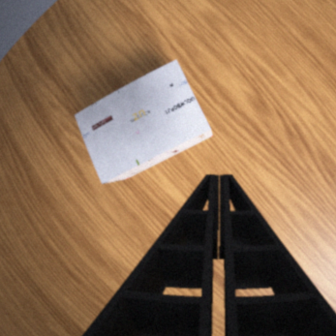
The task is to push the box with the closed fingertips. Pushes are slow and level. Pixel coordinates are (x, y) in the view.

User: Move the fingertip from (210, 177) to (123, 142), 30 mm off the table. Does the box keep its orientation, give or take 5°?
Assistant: No.
